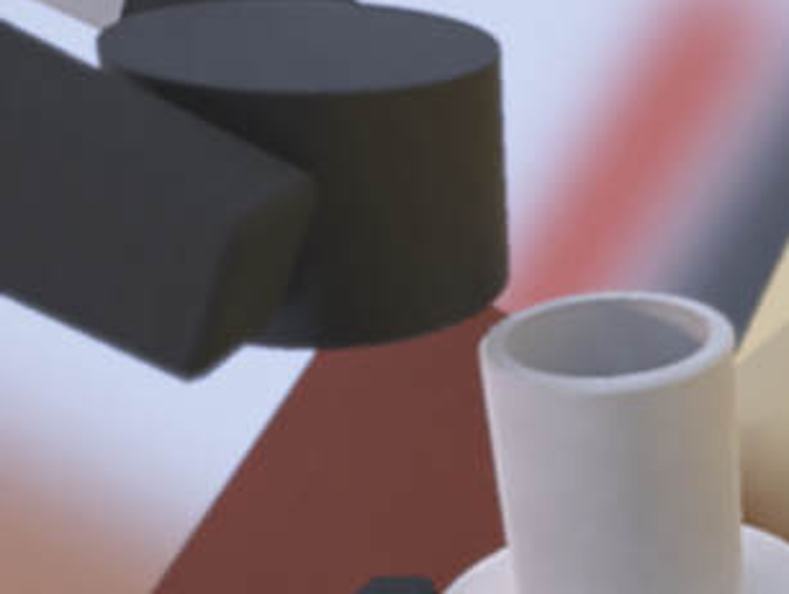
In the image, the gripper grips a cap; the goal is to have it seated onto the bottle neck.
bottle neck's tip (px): (608, 334)
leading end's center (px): (336, 277)
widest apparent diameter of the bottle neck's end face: 254 px
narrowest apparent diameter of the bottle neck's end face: 97 px
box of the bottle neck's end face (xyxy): [479, 290, 733, 387]
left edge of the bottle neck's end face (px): (479, 349)
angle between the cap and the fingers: 67 deg
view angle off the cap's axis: 67 deg
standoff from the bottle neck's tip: 4.4 mm
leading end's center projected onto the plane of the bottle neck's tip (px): (350, 350)
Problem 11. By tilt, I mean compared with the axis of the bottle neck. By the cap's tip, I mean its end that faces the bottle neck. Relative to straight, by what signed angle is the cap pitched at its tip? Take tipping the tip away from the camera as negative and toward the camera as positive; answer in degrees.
-4°
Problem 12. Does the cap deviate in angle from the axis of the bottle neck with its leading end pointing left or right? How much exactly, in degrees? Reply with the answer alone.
4 deg left
